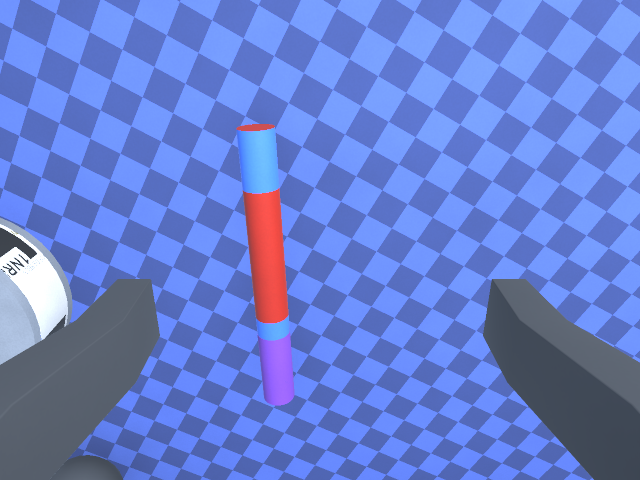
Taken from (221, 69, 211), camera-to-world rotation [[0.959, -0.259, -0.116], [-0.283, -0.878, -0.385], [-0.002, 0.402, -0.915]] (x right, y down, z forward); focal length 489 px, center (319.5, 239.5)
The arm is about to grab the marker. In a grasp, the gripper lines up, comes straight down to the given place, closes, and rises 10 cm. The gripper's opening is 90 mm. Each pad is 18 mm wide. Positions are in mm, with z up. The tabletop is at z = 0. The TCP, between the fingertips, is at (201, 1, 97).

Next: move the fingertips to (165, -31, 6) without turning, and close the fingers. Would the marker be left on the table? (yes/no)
no

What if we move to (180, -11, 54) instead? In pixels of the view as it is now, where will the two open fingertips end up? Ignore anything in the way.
(152, 287) and (397, 287)

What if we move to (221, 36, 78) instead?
(192, 150) and (518, 150)
